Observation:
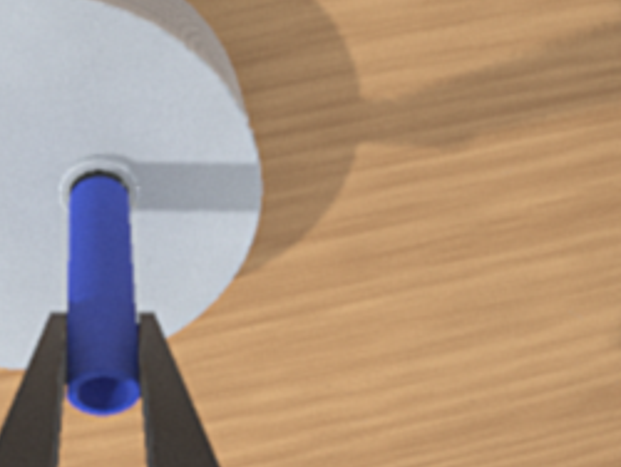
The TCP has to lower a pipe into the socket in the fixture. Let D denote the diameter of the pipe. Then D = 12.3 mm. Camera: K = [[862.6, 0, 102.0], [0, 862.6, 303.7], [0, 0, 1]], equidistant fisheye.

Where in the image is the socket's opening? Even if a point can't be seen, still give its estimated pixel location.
(99, 194)
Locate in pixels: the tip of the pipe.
(99, 201)
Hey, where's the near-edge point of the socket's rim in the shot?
(98, 169)
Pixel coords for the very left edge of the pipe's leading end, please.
(68, 202)
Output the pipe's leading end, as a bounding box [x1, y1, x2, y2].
[68, 177, 129, 225]
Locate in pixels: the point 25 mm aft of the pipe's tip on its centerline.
(101, 287)
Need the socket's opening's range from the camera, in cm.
17.8 cm
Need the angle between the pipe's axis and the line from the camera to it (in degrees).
38
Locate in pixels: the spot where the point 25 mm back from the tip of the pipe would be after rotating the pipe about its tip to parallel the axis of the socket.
(99, 282)
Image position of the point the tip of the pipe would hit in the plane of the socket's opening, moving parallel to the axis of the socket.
(99, 194)
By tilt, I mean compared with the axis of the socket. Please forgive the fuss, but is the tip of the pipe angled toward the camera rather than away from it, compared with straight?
Yes
